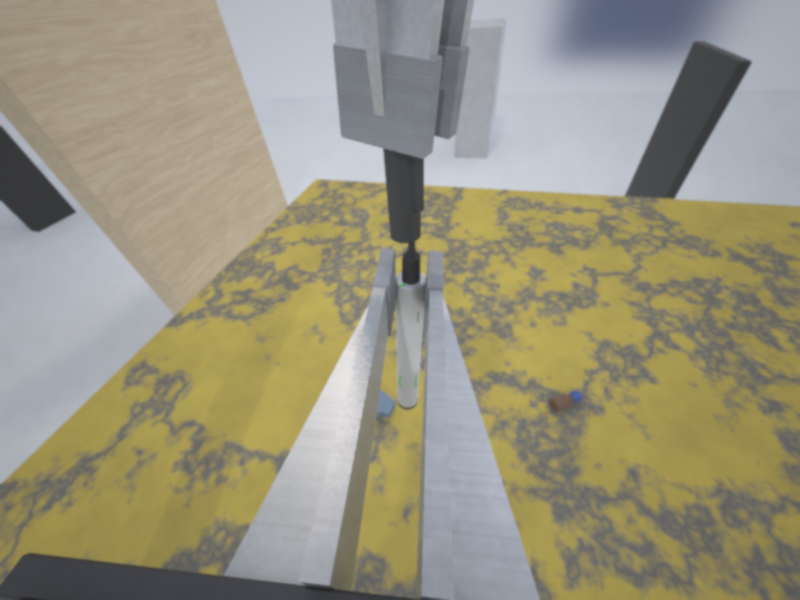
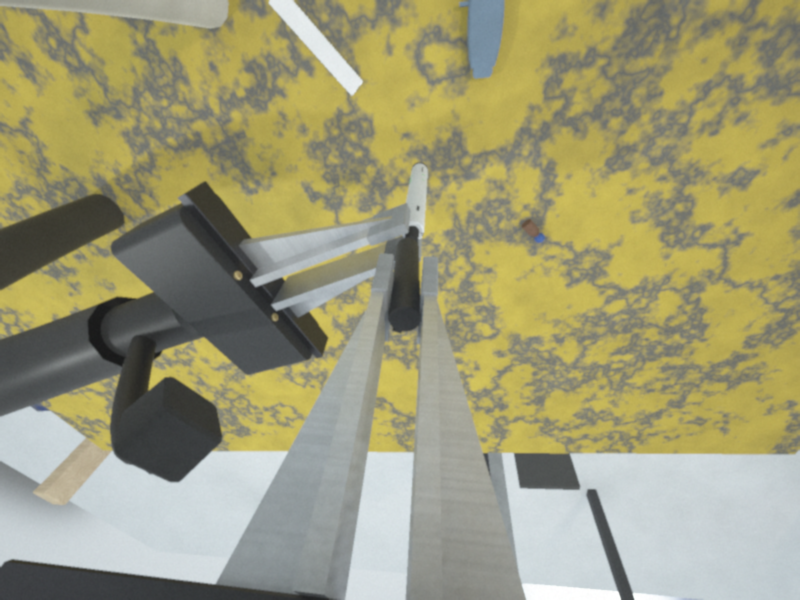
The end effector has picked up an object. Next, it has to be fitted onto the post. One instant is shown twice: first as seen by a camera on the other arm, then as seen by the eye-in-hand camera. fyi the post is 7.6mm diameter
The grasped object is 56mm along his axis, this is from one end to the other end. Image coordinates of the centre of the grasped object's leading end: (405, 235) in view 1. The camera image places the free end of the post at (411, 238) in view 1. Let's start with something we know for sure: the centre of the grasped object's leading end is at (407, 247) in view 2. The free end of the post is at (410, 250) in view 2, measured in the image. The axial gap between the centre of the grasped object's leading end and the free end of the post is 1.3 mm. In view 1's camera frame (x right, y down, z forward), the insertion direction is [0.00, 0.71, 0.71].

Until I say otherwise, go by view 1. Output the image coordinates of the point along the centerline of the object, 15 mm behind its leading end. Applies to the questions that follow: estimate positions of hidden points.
(403, 194)
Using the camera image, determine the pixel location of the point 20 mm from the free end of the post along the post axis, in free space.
(413, 185)
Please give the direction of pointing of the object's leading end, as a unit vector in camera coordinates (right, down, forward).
[0.05, 0.76, 0.65]
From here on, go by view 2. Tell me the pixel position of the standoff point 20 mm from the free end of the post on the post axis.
(407, 273)
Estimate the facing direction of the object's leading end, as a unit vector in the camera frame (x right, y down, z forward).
[0.04, -0.58, 0.82]
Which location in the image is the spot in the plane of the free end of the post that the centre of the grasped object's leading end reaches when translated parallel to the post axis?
(407, 246)
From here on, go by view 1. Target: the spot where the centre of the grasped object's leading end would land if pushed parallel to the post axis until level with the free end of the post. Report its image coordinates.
(405, 239)
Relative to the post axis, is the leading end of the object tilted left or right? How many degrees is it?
right, 3°
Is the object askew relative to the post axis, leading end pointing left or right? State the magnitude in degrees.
right, 3°
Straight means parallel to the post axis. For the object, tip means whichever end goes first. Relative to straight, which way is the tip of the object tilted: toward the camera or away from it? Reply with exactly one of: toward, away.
toward
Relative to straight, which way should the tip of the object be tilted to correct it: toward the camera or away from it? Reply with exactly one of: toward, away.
away
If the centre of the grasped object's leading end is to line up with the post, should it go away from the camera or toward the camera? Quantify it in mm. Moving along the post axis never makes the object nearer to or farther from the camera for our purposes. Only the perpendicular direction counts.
0 mm
